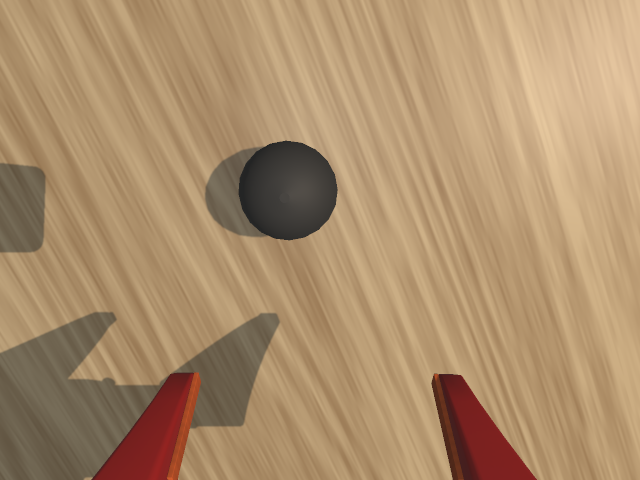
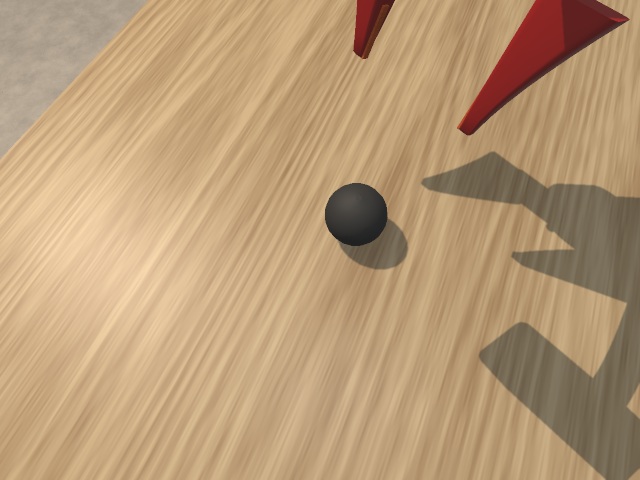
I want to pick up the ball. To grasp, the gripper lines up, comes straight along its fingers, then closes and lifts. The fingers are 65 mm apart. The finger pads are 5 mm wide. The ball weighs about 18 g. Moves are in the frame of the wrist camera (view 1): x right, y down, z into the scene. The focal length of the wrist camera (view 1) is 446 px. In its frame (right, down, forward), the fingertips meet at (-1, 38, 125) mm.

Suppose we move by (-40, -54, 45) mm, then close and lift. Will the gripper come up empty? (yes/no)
yes

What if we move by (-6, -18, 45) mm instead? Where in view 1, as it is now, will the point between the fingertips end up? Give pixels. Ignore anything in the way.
(301, 293)

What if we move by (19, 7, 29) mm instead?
(371, 372)

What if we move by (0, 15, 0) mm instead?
(316, 430)

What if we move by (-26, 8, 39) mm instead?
(246, 365)

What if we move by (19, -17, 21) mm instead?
(374, 306)

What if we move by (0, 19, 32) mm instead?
(316, 402)

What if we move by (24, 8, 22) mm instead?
(390, 381)
